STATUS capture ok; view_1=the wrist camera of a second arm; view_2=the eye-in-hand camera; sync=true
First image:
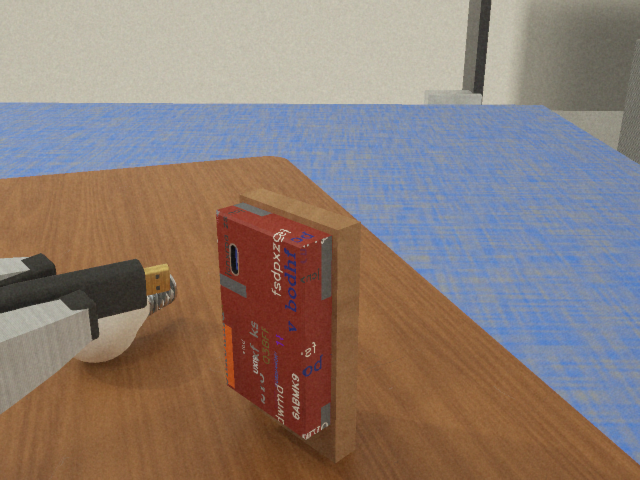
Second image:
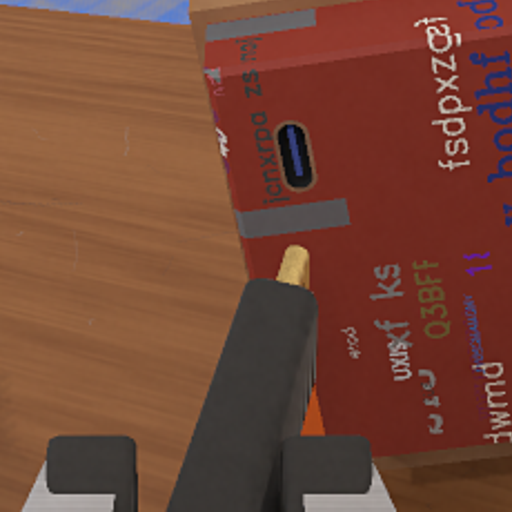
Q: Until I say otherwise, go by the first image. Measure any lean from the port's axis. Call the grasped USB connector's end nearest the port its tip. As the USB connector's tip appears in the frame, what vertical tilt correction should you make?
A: Tip tilted up
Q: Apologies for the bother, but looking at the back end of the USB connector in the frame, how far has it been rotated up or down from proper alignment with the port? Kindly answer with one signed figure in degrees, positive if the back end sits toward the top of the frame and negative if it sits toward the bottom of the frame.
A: +6.6°
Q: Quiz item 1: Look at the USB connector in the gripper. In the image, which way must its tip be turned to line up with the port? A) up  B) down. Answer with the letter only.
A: A
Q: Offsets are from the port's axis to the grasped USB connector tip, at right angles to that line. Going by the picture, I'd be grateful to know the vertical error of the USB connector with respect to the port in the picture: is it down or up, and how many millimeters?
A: Up, 1.5 mm
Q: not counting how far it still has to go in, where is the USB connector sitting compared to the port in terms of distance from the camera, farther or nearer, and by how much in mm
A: nearer, 0.8 mm
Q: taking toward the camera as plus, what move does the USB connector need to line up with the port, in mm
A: -0.8 mm
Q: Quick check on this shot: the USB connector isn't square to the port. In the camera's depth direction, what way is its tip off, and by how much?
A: Toward the camera, 13.1°
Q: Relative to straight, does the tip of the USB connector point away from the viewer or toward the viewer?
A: toward
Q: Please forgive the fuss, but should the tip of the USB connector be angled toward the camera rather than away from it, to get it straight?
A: No
